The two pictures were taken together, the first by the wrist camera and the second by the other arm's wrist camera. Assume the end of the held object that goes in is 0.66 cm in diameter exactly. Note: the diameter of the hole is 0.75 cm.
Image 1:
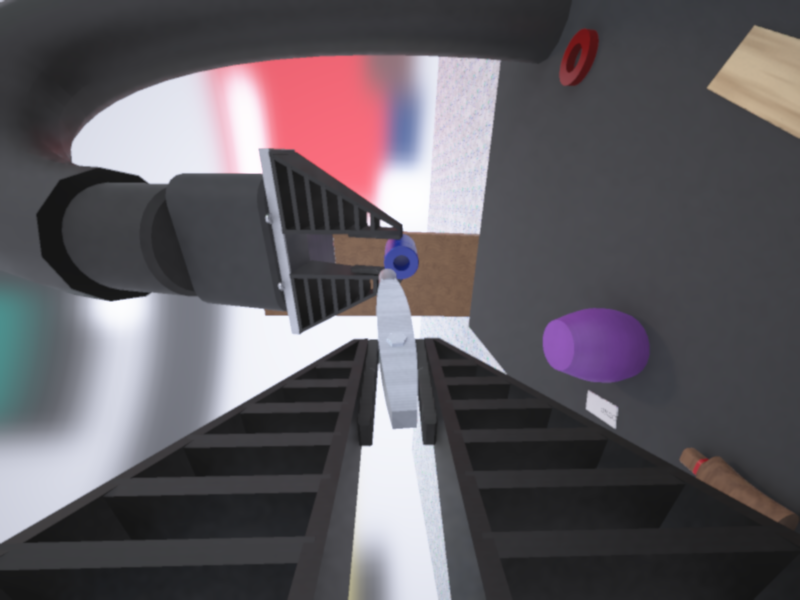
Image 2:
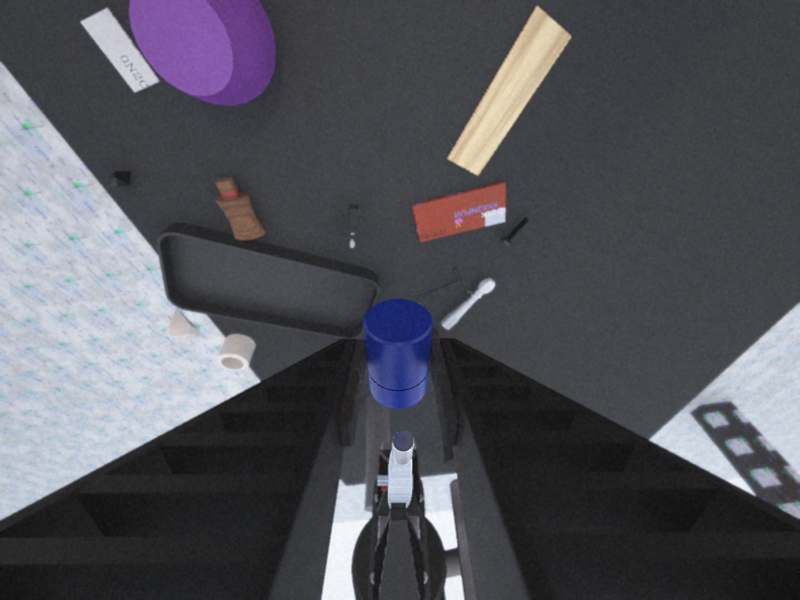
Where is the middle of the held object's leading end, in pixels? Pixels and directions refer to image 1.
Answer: [387, 276]
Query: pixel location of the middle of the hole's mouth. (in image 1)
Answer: [401, 263]
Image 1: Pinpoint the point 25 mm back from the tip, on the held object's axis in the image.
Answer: [391, 307]
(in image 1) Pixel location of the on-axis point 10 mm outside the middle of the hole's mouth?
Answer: [402, 270]
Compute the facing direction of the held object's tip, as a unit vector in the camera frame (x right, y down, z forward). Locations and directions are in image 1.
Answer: [-0.08, -0.45, 0.89]
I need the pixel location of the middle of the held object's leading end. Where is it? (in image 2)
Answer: [403, 440]
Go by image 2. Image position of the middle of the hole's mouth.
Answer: [398, 383]
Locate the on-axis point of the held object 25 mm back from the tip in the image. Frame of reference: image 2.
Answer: [400, 470]
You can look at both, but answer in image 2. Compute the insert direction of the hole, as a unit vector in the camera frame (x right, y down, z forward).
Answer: [0.00, -0.78, -0.63]
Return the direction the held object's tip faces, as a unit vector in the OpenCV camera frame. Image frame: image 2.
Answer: [0.03, -0.74, -0.67]
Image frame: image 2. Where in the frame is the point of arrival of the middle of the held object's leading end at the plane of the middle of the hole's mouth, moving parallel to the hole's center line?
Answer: [403, 402]
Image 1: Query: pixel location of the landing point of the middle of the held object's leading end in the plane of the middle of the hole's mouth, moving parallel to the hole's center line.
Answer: [388, 260]
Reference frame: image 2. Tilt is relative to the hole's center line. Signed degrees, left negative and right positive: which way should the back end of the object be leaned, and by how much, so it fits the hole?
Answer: +2°
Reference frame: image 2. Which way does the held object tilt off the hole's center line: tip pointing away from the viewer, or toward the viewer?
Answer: toward
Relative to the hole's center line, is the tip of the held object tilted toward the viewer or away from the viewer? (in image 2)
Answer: toward
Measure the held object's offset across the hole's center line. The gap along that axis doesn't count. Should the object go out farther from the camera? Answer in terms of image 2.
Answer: Yes
